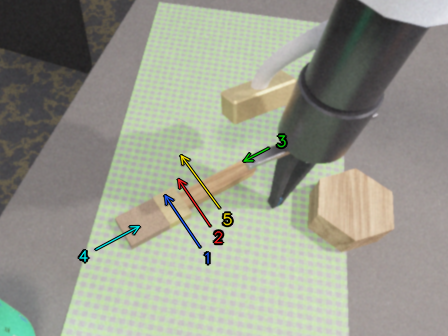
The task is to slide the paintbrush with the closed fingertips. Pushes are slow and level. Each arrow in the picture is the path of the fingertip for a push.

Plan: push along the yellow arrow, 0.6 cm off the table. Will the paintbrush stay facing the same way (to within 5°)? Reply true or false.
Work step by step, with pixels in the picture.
The push goes from (219, 207) to (181, 155).
In the picture, it goes mostly up.
The center of mass is at (182, 202).
The push's line passes right of the center of mass.
Pushing up, right of the center of mass, turns it counterclockwise.
Answer: false
